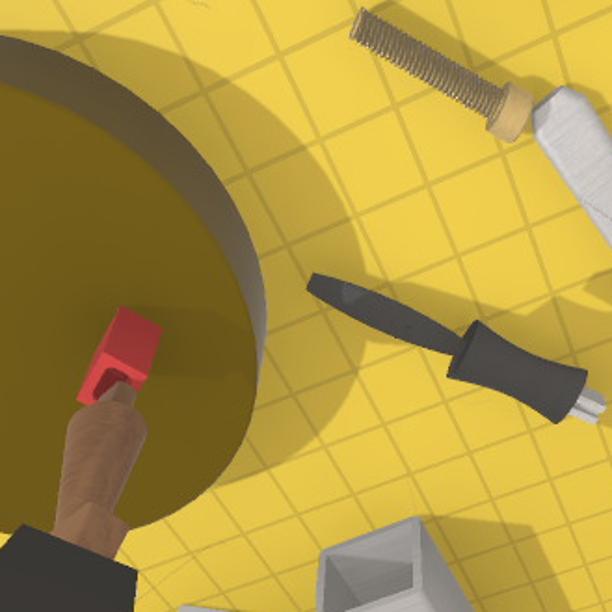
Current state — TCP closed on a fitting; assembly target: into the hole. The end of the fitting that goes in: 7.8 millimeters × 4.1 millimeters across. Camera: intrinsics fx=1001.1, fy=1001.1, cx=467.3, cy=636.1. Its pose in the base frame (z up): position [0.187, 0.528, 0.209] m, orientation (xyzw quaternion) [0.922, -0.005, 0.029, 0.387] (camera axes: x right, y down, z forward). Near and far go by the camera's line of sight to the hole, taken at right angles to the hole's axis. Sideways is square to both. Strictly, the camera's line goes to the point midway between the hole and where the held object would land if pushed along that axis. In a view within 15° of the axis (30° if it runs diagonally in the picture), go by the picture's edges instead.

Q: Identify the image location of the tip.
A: (117, 395)
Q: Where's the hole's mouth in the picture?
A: (111, 388)
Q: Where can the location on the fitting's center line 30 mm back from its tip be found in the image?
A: (85, 507)
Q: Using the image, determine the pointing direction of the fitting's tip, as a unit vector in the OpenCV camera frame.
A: [-0.04, -0.78, 0.63]
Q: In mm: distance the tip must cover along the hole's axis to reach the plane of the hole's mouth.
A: 0.5 mm
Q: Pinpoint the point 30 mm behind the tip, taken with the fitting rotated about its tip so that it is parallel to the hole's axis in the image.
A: (83, 494)
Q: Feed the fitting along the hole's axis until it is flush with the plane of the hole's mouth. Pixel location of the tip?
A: (117, 394)
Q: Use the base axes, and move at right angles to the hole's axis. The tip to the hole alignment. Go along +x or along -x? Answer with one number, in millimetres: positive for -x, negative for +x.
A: 0.8
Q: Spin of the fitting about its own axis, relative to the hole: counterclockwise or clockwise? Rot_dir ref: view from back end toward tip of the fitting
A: Clockwise
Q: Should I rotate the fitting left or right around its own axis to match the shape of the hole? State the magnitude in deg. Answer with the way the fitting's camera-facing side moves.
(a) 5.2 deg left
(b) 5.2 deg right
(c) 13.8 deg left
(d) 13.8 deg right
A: c
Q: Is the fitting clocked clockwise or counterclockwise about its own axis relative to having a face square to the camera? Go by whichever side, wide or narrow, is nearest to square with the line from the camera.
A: Clockwise
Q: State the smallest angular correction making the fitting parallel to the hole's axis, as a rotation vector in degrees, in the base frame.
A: [-6, 1, 0]
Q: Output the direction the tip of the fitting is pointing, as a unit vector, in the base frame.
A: [0.02, 0.10, -1.00]
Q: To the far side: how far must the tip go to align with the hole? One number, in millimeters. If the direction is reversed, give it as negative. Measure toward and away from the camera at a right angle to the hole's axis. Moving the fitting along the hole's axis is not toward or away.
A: -0.8
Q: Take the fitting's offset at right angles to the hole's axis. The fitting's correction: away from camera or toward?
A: Toward the camera.
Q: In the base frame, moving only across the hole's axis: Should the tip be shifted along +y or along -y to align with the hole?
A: +y
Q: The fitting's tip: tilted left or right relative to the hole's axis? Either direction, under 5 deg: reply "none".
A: none
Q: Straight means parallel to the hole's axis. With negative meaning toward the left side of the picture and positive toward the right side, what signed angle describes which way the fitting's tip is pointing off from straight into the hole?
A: -1.8°
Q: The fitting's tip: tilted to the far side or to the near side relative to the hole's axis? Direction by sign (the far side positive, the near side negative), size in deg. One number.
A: -5.4
